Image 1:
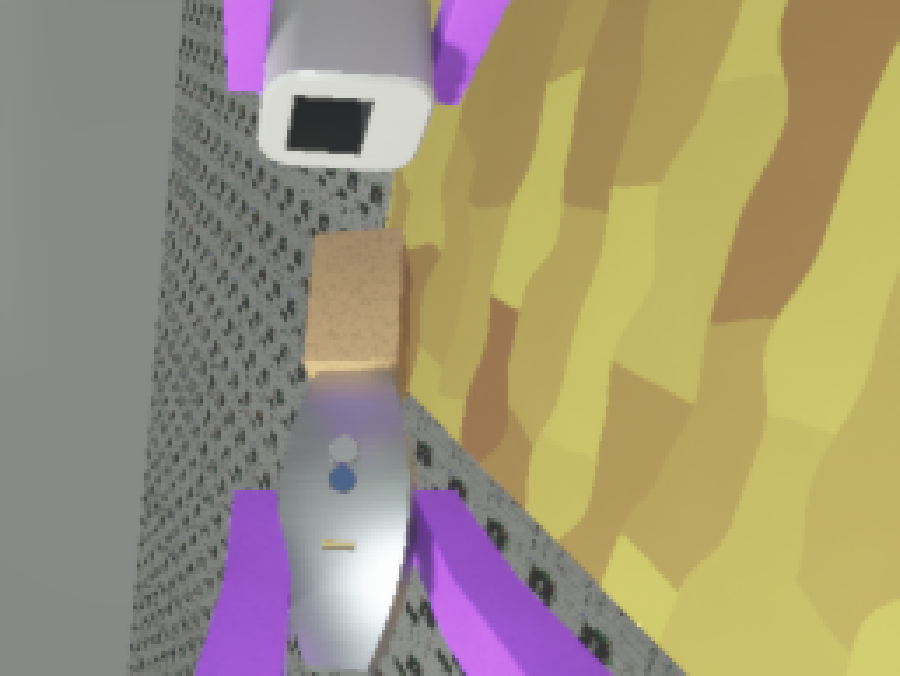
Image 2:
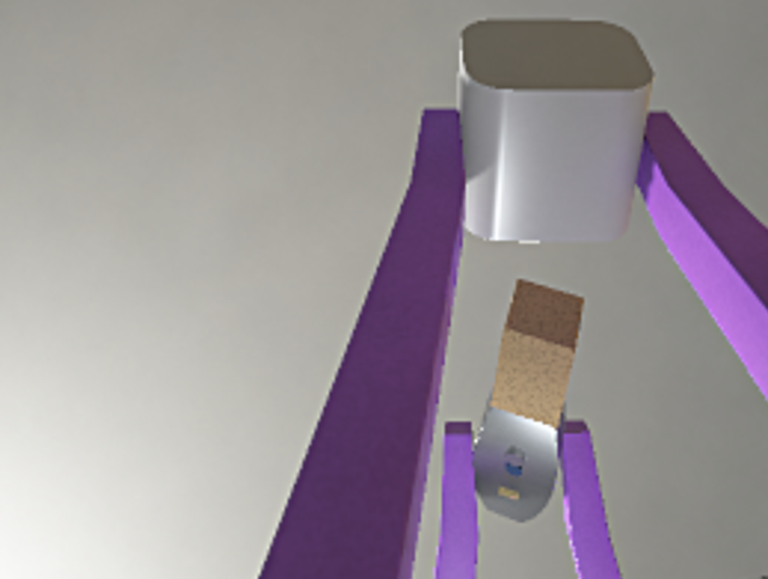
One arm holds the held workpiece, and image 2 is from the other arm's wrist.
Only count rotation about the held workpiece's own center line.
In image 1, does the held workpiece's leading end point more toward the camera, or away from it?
away
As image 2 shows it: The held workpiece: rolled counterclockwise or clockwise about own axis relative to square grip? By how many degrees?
clockwise, 17°
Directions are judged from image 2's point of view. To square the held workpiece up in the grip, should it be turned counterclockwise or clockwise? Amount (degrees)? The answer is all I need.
counterclockwise, 17°
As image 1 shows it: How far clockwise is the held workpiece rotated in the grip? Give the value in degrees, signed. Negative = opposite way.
-17
